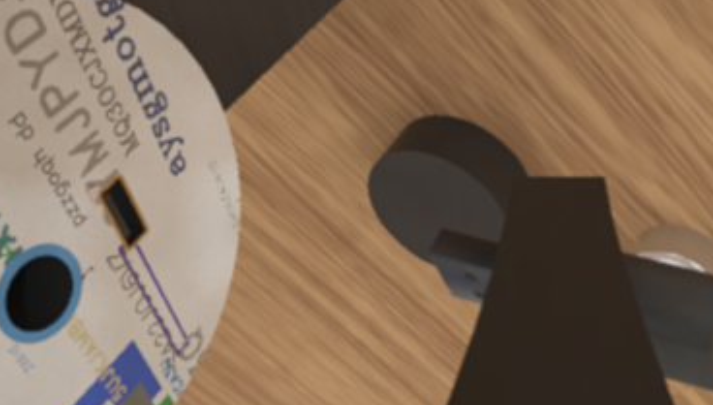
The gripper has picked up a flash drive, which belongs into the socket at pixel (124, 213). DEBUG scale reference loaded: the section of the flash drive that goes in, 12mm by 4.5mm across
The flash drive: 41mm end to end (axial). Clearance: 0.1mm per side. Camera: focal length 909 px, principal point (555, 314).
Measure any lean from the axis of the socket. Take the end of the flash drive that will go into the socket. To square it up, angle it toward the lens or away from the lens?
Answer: Toward the lens
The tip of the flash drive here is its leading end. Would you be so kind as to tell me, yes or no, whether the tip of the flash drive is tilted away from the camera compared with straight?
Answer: Yes
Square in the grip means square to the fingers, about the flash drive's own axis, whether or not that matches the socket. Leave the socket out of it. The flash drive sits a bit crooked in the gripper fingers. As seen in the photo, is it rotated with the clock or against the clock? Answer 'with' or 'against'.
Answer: against
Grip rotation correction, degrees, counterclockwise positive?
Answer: -23°
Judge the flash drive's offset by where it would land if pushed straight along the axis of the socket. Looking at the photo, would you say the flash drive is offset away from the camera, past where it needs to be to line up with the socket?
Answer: No
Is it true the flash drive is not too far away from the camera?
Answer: Yes
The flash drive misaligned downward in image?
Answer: No
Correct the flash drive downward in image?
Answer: Yes
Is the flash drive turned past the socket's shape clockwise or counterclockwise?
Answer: counterclockwise
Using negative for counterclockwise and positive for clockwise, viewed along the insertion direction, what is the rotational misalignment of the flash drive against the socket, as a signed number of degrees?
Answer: -15°
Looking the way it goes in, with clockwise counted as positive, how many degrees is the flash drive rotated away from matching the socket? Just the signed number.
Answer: -15
